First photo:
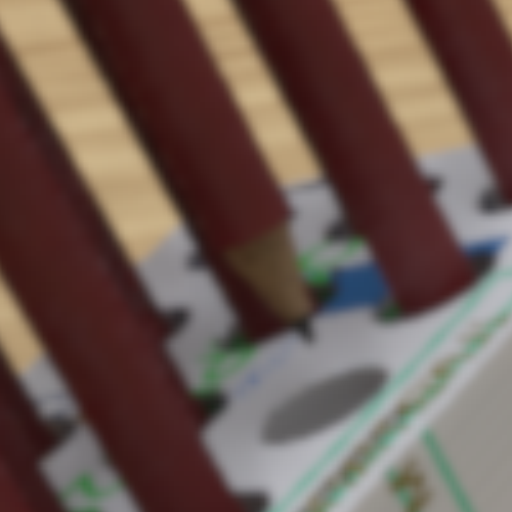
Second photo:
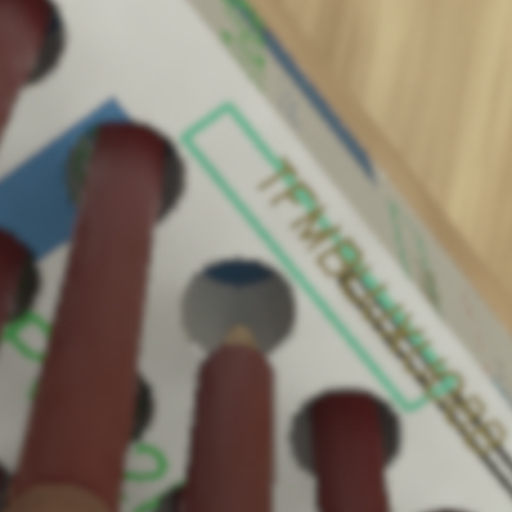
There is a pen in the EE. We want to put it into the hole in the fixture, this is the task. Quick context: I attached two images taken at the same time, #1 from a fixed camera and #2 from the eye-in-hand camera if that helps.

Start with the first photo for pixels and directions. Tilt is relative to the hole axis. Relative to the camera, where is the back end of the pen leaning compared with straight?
Away from the camera
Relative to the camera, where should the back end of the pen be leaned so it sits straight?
Toward the camera
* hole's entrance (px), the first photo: (323, 402)
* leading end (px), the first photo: (311, 342)
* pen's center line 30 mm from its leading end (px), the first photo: (180, 90)
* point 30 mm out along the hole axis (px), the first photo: (189, 160)
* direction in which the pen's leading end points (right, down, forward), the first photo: [0.39, 0.81, 0.43]
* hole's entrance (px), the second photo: (238, 311)
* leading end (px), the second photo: (240, 323)
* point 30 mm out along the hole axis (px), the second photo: (238, 445)
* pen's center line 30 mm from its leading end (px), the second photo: (230, 458)
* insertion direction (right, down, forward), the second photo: [0.02, -0.33, 0.94]
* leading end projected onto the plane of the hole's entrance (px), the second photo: (240, 298)
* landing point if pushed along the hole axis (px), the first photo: (339, 393)
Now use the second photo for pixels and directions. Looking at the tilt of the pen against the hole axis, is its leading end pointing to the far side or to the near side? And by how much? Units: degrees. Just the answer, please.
far side, 1°
